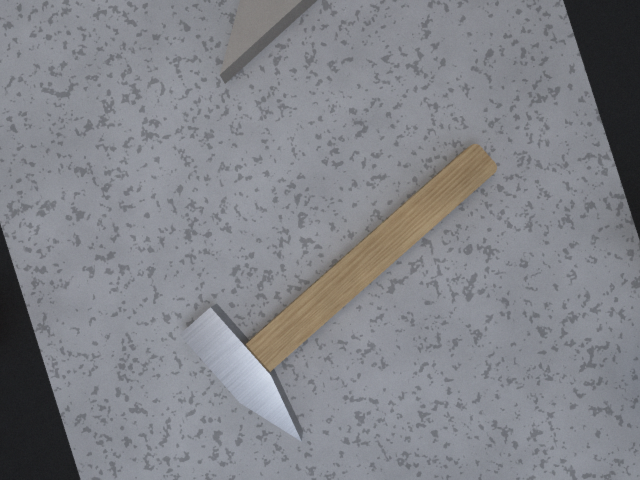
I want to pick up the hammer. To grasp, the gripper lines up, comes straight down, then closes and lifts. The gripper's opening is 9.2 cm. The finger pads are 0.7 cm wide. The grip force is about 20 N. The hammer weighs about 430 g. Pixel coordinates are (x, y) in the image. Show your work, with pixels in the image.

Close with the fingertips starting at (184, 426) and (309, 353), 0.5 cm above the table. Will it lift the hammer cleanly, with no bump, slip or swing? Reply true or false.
Way in: clear.
The fingers overlap it by 2.0 cm from their tips.
Width at the pads: 2.5 cm
Once gripped, the pads press on it head-on.
Weight: about 430 g
Center of mass: (255, 353), 2.1 cm horizontally from the middle of where it's gripped
The pads can hold that.
Answer: true
